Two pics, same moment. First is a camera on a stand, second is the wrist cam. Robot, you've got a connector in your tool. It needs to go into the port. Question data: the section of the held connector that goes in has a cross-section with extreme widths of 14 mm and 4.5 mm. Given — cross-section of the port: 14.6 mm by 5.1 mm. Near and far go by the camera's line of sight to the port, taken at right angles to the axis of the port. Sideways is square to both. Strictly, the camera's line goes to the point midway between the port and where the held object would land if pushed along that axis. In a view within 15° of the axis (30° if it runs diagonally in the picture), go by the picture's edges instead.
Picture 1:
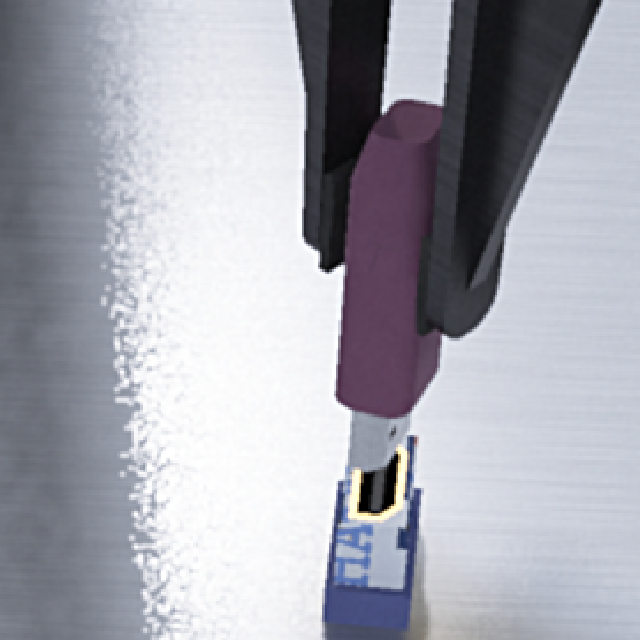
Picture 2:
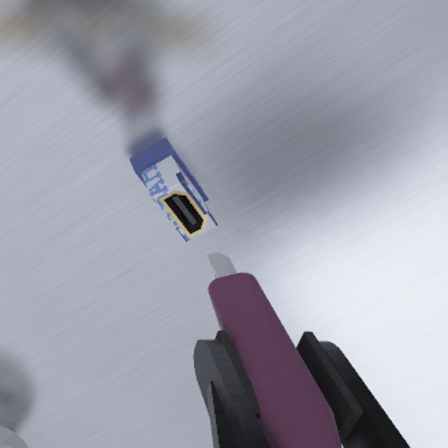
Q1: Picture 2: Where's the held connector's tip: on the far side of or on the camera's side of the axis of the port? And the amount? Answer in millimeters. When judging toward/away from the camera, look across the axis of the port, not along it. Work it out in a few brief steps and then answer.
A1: Picture 2: tip at (223,275), port at (186,212)
Picture 1: tip at (381,445), port at (379,478)
Let g be the gap along the axis, d the offset away from picture 2's camera, and s the offset to the right in picture 2
s ≈ 1.2 mm
In picture 2 it looks 16.4 mm out along the axis: 0.69 g + 0.72 d = 16.4
In picture 1 it looks 4.2 mm out along the axis: 0.72 g - 0.68 d - 0.1 s = 4.2
Solving: g = 14.4 mm, d = 8.9 mm
Final answer: far side, 8.9 mm
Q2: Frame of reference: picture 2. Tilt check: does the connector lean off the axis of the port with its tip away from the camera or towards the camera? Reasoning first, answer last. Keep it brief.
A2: If it were straight, the connector would be seen about 51° from end-on
It's seen about 41° from end-on
Its rear end leans 51 - 41 = 10° towards the camera, so its tip points away from the camera
Final answer: away
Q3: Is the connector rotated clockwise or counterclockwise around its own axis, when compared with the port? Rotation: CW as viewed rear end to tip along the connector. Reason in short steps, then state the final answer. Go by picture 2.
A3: Across its tip, its midline runs from (214,277) to (233,273)
Matched to the port, that would run from (215,279) to (232,271)
So it's rolled about 15° clockwise
Final answer: clockwise
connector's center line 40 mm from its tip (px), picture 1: (406,165)
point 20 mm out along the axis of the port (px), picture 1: (389,366)
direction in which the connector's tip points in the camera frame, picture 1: [-0.03, 0.81, 0.58]
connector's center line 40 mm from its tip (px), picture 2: (303,440)
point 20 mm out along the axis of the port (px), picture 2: (216,272)
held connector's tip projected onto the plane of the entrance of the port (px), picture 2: (202,233)
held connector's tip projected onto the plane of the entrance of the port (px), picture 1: (374,524)
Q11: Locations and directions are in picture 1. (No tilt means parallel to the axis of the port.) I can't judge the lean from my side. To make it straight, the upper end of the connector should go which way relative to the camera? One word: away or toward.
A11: toward
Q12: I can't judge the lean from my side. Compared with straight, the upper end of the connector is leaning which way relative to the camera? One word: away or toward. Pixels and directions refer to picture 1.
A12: away
